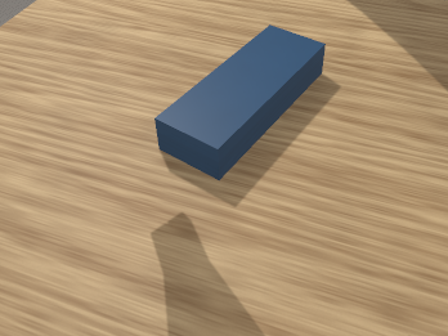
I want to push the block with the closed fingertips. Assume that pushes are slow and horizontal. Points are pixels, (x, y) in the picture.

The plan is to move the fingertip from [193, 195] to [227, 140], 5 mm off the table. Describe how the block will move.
It slides along with almost no turn.
